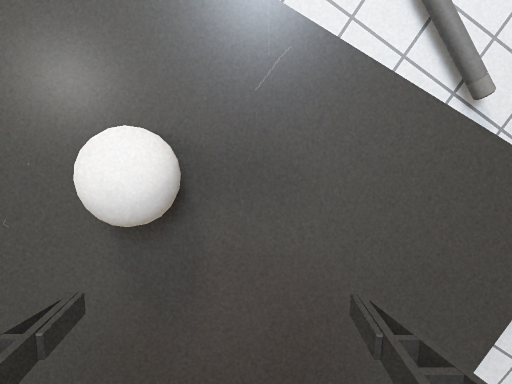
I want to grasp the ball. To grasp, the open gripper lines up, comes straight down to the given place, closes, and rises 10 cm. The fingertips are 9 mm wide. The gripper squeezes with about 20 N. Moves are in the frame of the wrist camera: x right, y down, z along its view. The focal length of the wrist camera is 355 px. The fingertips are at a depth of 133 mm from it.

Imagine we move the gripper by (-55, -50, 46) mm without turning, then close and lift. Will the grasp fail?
Yes
